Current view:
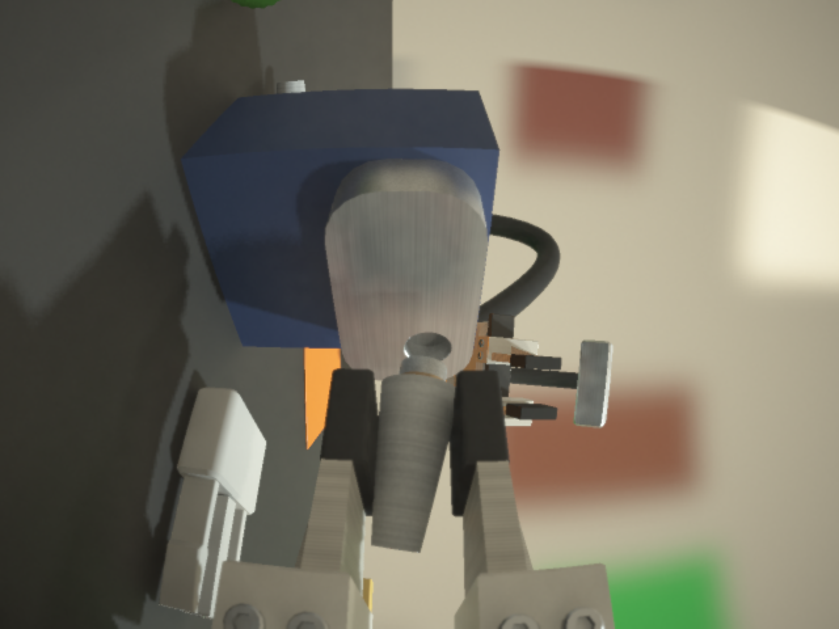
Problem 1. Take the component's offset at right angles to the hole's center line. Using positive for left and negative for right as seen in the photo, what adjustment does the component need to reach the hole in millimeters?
-0.9 mm

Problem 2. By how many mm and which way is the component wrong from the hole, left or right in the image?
0.9 mm left

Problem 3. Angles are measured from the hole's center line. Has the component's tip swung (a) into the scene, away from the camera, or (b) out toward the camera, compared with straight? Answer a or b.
b

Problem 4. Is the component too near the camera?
Yes

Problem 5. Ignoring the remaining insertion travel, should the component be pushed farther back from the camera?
Yes.

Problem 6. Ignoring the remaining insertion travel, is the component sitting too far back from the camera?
No.

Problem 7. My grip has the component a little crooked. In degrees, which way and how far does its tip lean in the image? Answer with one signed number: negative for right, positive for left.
-8.3°

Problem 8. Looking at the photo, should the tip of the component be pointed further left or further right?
It should be pointed further left.
